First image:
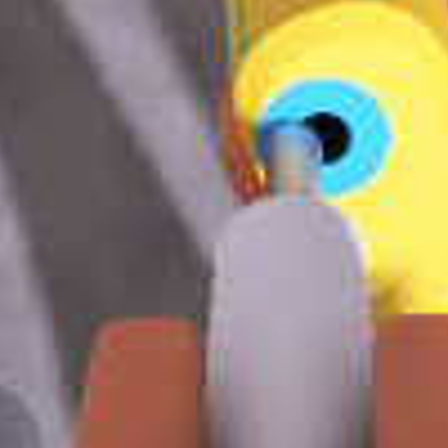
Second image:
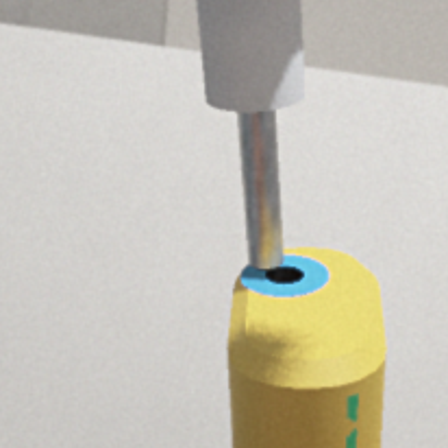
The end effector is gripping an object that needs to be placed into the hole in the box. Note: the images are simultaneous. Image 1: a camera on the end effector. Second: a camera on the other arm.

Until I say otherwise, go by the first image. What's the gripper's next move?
Swing the object's back end 3.1° right and 2.3° farther from the camera, pivoting on its tip. Shift the object 2.1 mm right. Then push it straight in.
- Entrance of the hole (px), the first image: [322, 139]
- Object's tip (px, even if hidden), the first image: [294, 145]
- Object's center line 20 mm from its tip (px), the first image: [291, 276]
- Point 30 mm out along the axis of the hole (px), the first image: [352, 360]
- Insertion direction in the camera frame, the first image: [-0.05, -0.55, 0.84]
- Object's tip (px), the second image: [266, 266]
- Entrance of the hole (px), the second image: [284, 275]
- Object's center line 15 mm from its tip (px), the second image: [257, 127]
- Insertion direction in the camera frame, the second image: [0.00, 0.78, 0.62]
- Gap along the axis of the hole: 0.8 mm
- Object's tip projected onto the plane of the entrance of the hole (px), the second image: [266, 272]
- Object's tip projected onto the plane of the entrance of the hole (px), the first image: [293, 141]

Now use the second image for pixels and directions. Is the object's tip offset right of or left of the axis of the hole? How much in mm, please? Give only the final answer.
2.0 mm left

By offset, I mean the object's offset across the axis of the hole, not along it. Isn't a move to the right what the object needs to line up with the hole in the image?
Yes
